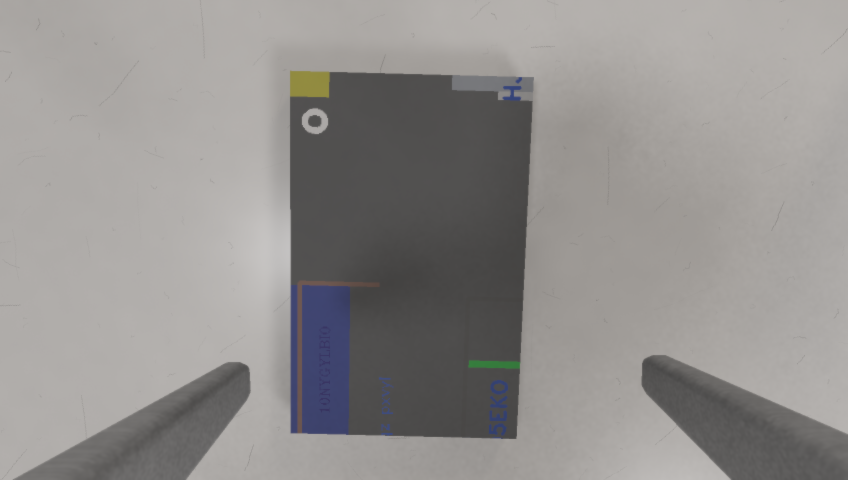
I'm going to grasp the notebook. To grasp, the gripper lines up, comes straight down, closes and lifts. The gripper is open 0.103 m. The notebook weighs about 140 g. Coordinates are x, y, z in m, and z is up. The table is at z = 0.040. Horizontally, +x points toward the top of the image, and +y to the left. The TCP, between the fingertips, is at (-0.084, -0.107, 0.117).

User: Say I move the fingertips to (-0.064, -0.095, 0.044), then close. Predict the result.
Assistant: It's held firmly, and lifts cleanly.
